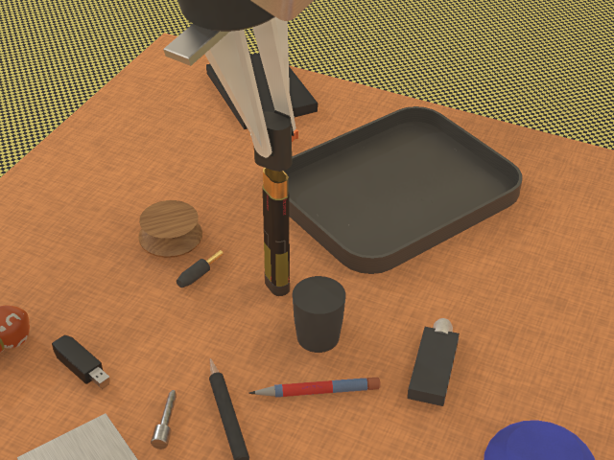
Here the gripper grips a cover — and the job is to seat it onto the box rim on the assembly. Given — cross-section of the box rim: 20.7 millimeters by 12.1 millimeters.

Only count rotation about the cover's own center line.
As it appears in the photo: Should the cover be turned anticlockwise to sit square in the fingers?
No

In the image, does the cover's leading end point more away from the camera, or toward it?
Away

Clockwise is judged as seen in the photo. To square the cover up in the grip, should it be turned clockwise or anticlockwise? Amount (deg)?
Clockwise, 8°
